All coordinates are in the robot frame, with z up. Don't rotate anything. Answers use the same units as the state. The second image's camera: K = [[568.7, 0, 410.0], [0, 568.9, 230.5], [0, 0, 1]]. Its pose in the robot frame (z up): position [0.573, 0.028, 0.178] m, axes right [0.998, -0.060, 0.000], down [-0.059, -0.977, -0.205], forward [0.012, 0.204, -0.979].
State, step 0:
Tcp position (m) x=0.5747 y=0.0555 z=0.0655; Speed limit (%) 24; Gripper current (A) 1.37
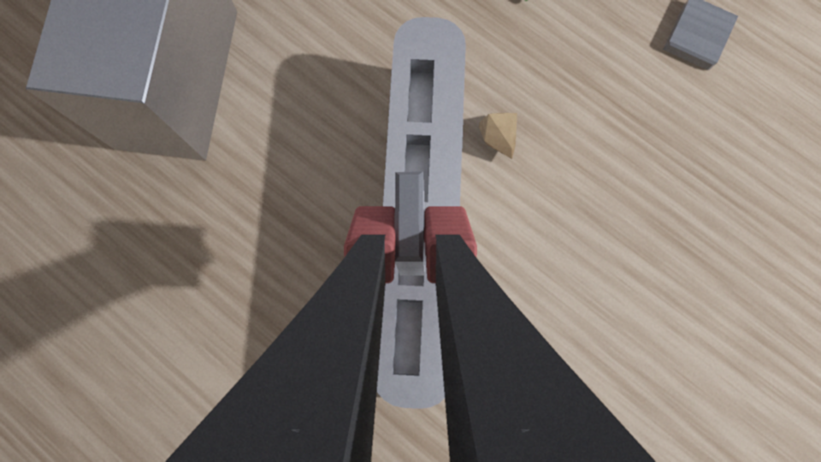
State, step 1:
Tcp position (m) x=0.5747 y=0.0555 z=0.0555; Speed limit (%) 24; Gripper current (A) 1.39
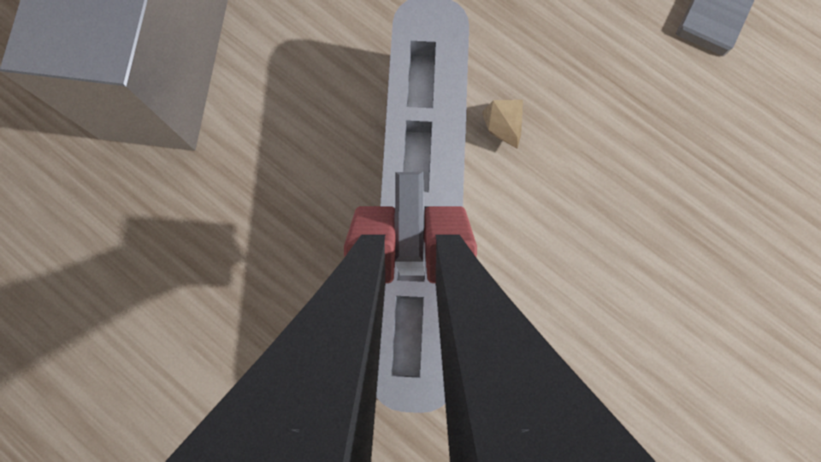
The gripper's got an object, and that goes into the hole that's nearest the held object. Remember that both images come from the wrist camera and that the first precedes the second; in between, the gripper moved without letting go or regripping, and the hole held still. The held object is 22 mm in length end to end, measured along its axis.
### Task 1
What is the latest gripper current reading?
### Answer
1.39 A

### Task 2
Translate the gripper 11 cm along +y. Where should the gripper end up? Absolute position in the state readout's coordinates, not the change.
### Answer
x=0.5747 y=0.1655 z=0.0555
